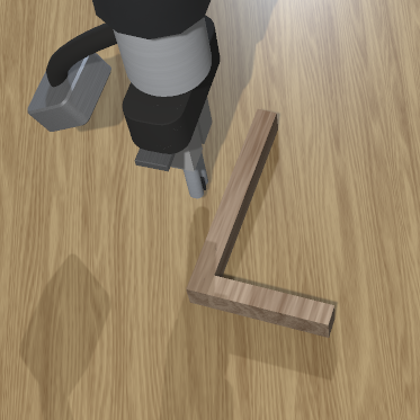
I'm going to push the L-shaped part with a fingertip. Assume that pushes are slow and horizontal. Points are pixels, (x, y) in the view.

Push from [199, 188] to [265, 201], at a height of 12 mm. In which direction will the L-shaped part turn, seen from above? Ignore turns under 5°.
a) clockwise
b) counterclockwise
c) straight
a

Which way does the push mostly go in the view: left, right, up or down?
right
